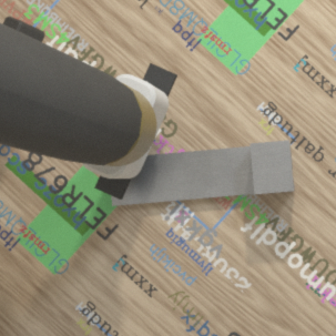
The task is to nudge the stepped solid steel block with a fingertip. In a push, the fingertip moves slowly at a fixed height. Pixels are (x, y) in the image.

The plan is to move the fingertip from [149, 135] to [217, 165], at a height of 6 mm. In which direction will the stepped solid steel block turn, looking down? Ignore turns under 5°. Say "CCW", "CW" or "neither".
CCW
